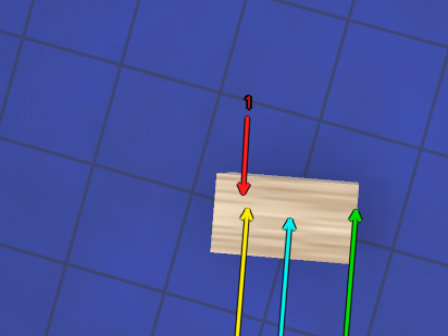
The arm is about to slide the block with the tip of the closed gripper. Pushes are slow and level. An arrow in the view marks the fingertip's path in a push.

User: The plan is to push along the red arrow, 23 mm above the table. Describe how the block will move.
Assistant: It slides, and turns counterclockwise by about 20° (seen from above).
